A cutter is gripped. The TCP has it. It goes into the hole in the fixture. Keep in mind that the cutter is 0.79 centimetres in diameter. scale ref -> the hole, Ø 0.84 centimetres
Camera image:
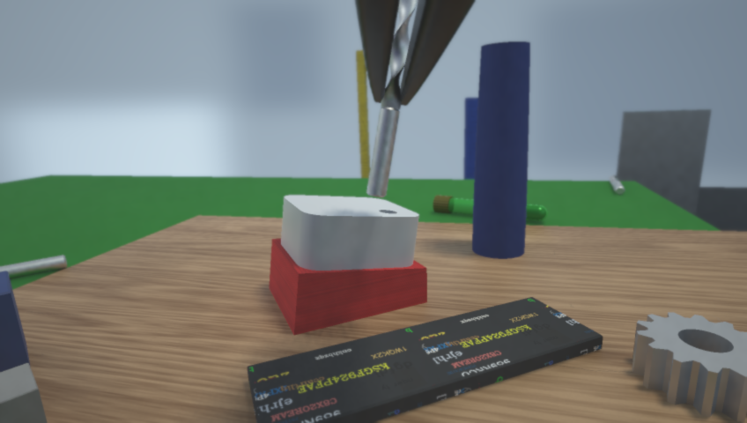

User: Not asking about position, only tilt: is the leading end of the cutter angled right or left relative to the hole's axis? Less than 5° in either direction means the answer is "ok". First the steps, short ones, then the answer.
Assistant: Leading end at (376, 195)
50 mm back along its center line: (396, 67)
If it were straight, that would be at (389, 65)
The difference has a component of 7.4 px right
At about 2.63 px/mm, that's 7.4 / 2.63 = 2.8 mm
Its rear end leans asin(2.8 / 50) = 3° that way, so its leading end points left
Answer: ok

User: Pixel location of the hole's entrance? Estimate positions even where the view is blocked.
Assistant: (388, 211)

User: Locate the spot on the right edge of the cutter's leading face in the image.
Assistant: (383, 197)

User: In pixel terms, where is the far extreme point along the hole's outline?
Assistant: (388, 210)

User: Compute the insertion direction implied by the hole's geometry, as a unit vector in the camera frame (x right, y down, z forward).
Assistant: [-0.10, 0.98, 0.18]

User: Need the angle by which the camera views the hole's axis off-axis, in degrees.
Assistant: 80°

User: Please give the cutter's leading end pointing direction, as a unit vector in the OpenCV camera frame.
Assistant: [-0.16, 0.97, 0.16]

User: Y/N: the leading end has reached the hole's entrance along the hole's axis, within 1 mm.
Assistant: no

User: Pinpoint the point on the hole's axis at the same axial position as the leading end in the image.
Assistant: (390, 191)

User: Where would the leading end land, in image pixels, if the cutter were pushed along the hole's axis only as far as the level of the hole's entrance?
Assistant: (373, 217)
